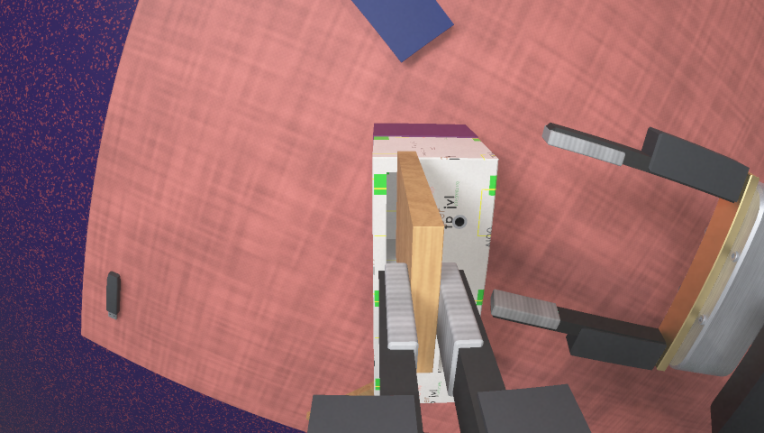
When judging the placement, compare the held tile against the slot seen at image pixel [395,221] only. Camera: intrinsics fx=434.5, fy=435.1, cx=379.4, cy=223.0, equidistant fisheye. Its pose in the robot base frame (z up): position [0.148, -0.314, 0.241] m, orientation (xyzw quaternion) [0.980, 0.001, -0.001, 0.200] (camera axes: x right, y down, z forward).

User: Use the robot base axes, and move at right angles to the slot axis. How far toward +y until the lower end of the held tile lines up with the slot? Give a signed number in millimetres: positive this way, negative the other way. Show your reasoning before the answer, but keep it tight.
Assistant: Move to the right ≈ -4.8 mm, along [0.99, 0.12, 0.00]
Move further from the camera ≈ 10.6 mm, along [0.12, -0.99, 0.00]
y: -4.8 × 0.12 + 10.6 × -0.99 = -11.1 mm
So: -11.1
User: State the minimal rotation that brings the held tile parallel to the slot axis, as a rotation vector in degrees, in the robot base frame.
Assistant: [0, -1, 0]
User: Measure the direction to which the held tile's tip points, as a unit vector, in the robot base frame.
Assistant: [-0.01, -0.01, -1.00]
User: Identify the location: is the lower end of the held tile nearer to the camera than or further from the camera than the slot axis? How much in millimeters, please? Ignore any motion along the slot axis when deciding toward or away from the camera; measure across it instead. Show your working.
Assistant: Tip at (405, 204), slot at (395, 221)
Gap along the axis ≈ 9.1 mm
Pushed straight in, it lands at (404, 196)
Its miss has a component of 24.3 px nearer to the camera
Scale that way ≈ 2.3 px/mm
Offset = 24.3 / 2.3 = 10.6 mm
So: 10.6 mm nearer
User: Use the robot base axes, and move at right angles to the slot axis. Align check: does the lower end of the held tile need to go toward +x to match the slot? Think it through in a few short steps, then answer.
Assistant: Move to the right ≈ -4.8 mm, along [0.99, 0.12, 0.00]
Move further from the camera ≈ 10.6 mm, along [0.12, -0.99, 0.00]
x: -4.8 × 0.99 + 10.6 × 0.12 = -3.5 mm
So: No
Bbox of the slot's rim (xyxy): [385, 172, 405, 267]
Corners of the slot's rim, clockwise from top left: (386, 172), (405, 172), (402, 267), (385, 267)
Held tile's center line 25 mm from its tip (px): (410, 230)
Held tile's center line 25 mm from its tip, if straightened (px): (409, 230)
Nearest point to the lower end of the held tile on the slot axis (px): (395, 230)
